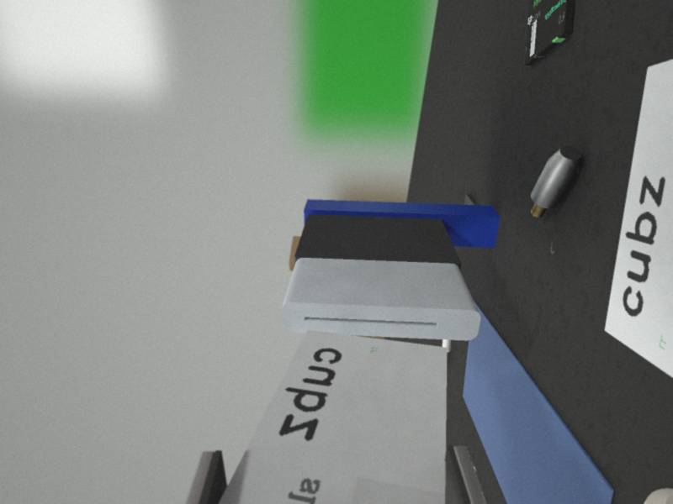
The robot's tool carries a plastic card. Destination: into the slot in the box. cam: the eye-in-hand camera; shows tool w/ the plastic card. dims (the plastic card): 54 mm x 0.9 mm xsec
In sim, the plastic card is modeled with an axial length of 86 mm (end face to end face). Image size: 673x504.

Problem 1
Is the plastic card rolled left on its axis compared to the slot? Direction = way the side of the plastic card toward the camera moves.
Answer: Yes
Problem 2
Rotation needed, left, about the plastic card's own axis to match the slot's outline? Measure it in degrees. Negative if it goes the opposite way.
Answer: -2
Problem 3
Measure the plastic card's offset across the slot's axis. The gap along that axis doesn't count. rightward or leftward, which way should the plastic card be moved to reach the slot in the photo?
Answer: leftward
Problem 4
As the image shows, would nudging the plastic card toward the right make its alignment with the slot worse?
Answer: Yes
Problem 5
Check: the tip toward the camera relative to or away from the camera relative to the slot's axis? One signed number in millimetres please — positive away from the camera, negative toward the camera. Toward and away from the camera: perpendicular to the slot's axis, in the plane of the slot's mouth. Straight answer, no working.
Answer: -0.5
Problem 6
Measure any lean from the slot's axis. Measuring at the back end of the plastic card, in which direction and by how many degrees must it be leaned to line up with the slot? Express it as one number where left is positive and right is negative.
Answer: -10°
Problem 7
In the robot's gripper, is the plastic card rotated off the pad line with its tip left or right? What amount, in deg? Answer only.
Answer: Right, 14°
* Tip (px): (374, 339)
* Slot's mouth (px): (370, 321)
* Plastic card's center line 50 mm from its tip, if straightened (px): (379, 443)
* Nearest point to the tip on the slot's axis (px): (371, 340)
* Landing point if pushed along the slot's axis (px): (374, 320)
